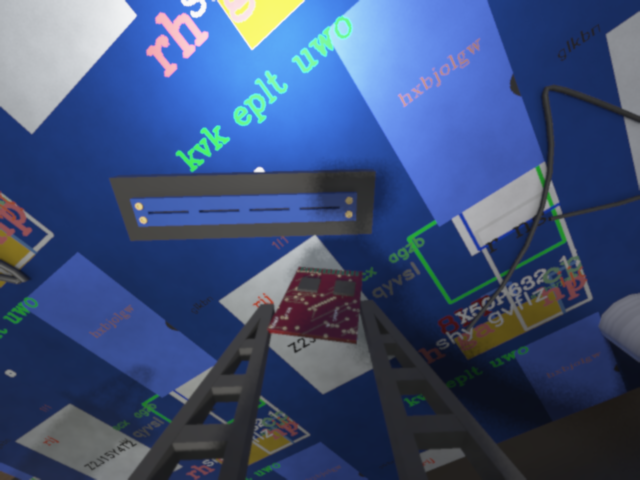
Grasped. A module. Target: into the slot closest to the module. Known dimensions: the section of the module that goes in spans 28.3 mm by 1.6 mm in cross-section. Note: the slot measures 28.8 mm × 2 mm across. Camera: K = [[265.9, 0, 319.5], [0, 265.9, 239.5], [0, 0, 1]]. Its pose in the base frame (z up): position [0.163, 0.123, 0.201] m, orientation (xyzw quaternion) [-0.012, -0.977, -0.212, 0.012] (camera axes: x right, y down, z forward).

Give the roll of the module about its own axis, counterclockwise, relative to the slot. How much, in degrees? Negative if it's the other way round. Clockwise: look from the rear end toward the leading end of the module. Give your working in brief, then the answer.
Across its leading end, its midline runs from [298, 267] to [362, 273]
Matched to the slot, that would run from [298, 267] to [362, 273]
So it's rolled about 0°
So: 0
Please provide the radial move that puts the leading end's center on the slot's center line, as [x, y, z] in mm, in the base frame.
[2.3, -1.8, 0.0]
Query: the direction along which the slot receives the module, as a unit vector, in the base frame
[0.00, 0.00, -1.00]
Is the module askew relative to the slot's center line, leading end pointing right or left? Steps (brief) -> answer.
Leading end at [330, 270]
30 mm back along its center line: [316, 316]
If it were straight, that would be at [335, 316]
The difference has a component of 19.1 px left
At about 2.96 px/mm, that's 19.1 / 2.96 = 6.5 mm
Its rear end leans asin(6.5 / 30) = 13° that way, so its leading end points right
So: right
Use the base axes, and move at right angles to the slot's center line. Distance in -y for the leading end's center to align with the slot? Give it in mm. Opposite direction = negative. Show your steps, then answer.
Move right ≈ -2.1 mm, along [-1.00, -0.08, 0.00]
Move away from the camera ≈ -2.0 mm, along [-0.08, 1.00, 0.00]
y: -2.1 × -0.08 + -2.0 × 1.0 = -1.8 mm
So: +1.8
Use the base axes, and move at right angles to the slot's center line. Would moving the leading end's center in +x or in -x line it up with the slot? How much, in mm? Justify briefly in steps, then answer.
Move right ≈ -2.1 mm, along [-1.00, -0.08, 0.00]
Move away from the camera ≈ -2.0 mm, along [-0.08, 1.00, 0.00]
x: -2.1 × -1.0 + -2.0 × -0.08 = 2.3 mm
So: 2.3 mm +x
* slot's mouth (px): [319, 208]
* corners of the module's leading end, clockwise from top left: [298, 266], [362, 271], [362, 274], [299, 269]
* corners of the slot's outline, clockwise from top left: [299, 207], [339, 206], [339, 209], [299, 210]
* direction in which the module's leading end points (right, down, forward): [0.19, -0.42, 0.89]
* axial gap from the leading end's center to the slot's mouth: 83.8 mm
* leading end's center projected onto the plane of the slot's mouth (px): [322, 210]
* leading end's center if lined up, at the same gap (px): [324, 267]
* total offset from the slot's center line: 2.9 mm
